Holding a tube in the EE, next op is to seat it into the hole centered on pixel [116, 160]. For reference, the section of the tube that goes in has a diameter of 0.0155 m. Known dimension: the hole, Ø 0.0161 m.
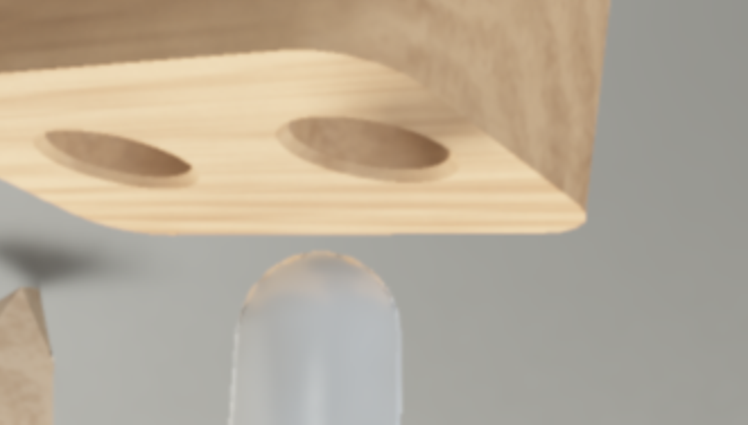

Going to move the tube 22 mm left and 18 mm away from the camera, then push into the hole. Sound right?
No. Tilt the tube's tail end 8.7° left and 2.2° away from the camera, pivoting on its tip. Then make that move, and slide it straight in.
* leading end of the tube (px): (322, 256)
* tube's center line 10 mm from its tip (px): (317, 363)
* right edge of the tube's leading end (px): (337, 257)
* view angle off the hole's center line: 74.3°
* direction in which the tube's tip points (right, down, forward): [0.00, -0.87, 0.49]
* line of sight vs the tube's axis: 74.8°
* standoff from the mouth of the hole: 10 mm
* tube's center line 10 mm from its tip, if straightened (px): (301, 362)
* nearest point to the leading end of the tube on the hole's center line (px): (91, 252)
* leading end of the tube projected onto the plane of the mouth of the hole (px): (341, 156)
